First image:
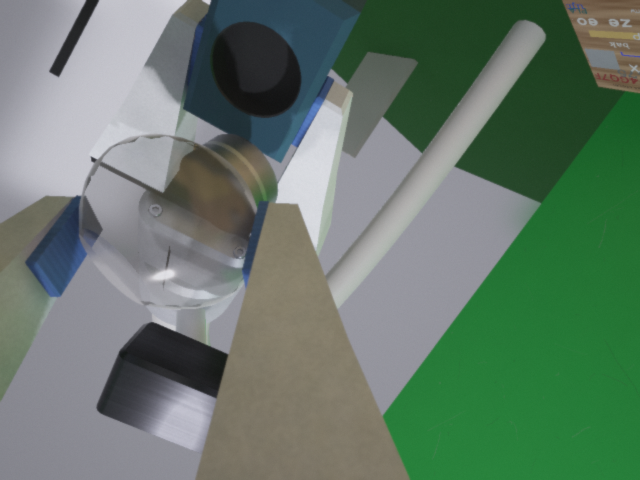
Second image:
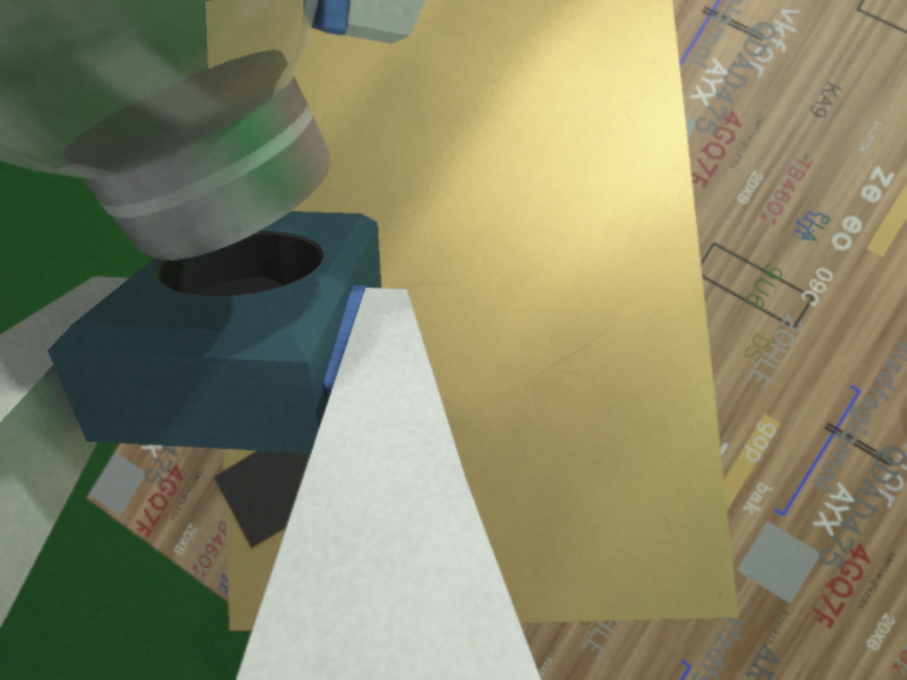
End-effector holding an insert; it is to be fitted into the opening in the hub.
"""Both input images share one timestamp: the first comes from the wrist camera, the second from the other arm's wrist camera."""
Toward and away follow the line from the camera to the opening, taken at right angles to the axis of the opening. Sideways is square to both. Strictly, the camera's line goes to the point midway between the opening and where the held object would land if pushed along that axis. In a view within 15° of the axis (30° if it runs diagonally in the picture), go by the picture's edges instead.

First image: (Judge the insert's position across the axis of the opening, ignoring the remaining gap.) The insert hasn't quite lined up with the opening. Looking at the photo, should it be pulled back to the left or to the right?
It should be pulled back to the left.
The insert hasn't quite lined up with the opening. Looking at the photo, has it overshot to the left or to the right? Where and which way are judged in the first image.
It has overshot to the right.
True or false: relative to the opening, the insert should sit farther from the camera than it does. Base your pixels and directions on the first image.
False
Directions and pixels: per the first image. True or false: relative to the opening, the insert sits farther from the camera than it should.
True
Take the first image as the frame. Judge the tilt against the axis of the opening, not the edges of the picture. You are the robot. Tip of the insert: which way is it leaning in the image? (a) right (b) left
a
